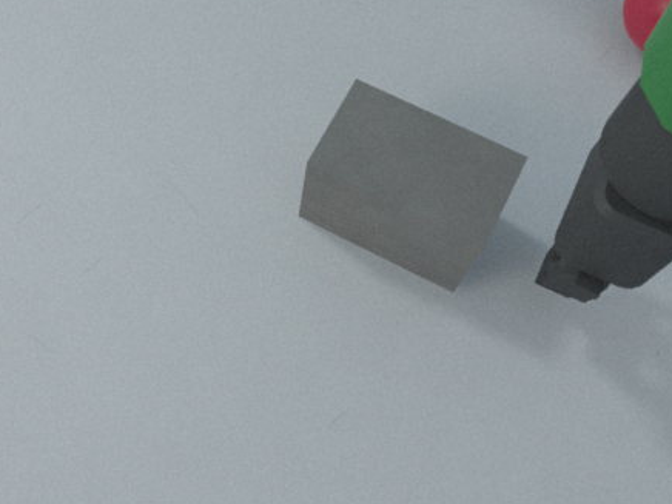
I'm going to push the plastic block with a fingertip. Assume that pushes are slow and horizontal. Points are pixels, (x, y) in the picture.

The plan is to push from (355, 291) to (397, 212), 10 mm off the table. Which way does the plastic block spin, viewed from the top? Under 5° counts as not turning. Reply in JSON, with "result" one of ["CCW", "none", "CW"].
{"result": "none"}
